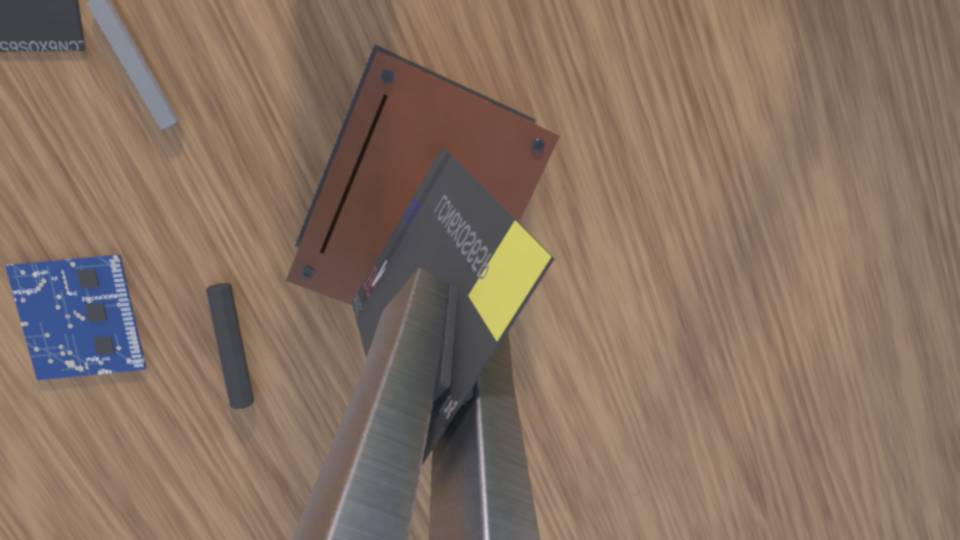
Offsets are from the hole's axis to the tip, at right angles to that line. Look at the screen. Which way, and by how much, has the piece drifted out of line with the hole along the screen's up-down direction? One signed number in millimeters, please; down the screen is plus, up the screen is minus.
+12 mm
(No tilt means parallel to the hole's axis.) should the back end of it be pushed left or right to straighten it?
left
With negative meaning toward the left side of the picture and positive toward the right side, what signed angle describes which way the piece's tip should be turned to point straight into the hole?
+8°
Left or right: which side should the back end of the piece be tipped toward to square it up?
Left
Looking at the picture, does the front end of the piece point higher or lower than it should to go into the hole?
higher
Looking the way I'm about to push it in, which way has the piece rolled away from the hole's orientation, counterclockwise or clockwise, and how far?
Clockwise, 7°.
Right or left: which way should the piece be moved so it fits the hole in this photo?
left
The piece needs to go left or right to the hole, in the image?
Left
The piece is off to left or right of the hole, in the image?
Right
